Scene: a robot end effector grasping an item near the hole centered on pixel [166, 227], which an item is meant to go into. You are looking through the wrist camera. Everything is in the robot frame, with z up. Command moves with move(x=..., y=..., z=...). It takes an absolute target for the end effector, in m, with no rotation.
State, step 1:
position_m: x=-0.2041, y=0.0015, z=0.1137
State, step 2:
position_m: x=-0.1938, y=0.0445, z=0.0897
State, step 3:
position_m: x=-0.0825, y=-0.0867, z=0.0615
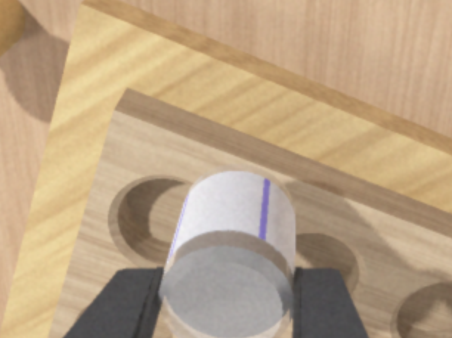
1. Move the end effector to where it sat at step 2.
move(x=-0.1938, y=0.0445, z=0.0897)
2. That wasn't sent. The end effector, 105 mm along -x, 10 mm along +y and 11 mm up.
move(x=-0.1875, y=-0.0767, z=0.0725)
